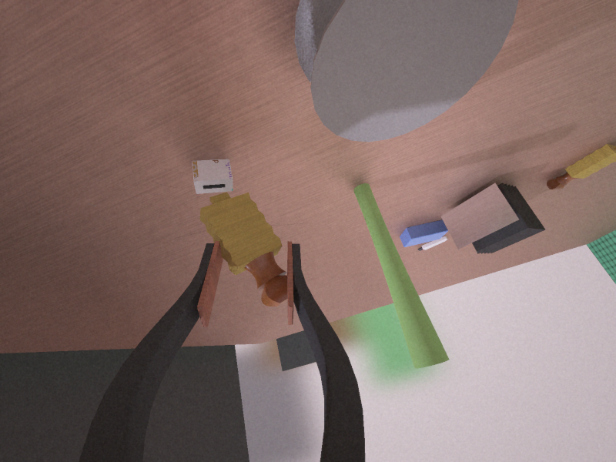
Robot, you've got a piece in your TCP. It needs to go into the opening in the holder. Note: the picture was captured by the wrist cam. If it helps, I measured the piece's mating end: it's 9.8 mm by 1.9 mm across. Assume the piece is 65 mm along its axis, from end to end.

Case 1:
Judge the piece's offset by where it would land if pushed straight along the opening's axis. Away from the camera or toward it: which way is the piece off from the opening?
away

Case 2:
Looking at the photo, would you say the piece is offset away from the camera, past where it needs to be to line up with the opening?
Yes

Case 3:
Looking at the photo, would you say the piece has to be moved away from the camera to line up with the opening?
No

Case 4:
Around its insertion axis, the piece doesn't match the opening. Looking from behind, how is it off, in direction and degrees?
Clockwise by 9°

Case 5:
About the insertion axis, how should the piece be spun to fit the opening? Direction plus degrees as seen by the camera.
CCW 9°

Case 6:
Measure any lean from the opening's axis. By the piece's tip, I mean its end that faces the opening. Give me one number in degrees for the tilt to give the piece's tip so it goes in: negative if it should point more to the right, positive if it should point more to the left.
-21°

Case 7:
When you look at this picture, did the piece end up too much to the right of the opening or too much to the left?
right

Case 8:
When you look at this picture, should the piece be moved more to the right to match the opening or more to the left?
left

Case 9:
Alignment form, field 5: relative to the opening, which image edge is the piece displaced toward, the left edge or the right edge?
Right edge

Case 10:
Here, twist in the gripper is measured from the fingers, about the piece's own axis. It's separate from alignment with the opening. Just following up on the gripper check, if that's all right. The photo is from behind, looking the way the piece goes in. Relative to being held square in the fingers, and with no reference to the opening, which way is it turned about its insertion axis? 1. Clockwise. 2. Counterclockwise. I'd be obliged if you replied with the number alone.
1

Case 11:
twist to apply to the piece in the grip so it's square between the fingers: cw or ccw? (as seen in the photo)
ccw

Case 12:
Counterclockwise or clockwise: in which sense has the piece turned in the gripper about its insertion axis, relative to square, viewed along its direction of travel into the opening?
Clockwise
